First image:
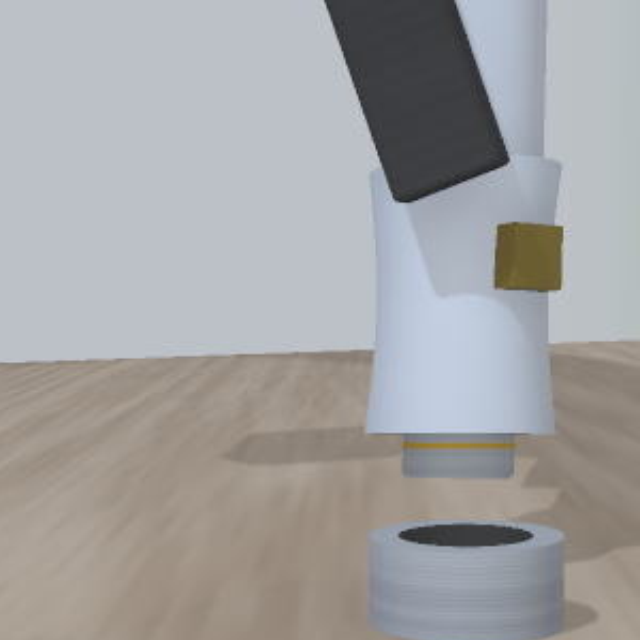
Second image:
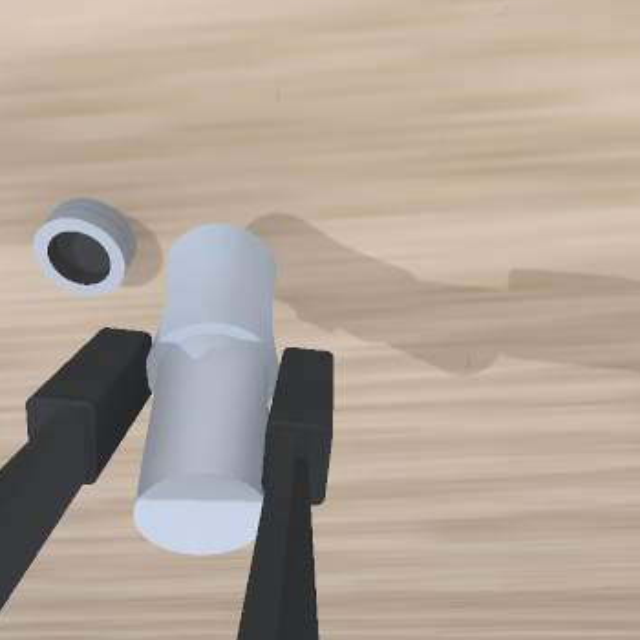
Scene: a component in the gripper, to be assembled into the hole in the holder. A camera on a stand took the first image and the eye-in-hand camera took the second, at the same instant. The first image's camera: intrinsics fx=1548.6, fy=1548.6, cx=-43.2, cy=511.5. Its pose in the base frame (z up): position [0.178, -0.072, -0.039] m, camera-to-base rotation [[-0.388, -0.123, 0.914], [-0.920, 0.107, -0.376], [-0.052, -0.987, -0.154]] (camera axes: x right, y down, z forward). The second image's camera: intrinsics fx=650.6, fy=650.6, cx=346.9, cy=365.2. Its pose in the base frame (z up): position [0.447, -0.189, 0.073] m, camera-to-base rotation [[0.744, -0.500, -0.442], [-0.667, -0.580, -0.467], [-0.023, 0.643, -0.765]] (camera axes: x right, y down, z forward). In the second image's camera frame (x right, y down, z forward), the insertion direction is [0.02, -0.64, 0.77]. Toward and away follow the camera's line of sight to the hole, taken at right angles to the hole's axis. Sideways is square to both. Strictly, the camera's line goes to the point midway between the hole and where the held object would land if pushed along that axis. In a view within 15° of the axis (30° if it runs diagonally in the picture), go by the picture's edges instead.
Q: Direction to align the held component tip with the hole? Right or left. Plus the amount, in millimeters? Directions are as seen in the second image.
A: Left, 31.9 mm

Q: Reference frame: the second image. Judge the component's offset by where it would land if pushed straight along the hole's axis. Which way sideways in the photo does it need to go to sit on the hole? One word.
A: left

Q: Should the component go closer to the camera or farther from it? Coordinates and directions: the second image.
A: Farther

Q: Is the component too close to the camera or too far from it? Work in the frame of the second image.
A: Too close
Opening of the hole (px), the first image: [464, 535]
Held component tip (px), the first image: [457, 477]
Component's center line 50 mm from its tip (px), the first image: [464, 142]
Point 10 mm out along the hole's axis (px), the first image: [464, 457]
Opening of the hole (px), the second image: [79, 258]
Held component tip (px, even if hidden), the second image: [223, 258]
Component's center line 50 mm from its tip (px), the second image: [212, 389]
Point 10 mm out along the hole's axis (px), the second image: [66, 279]
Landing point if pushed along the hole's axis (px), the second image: [224, 254]
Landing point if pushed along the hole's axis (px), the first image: [457, 489]

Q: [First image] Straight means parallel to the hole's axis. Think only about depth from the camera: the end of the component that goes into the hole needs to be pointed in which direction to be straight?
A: Away from the camera

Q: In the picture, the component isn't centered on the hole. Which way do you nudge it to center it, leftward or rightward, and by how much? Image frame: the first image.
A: Rightward, 1.0 mm
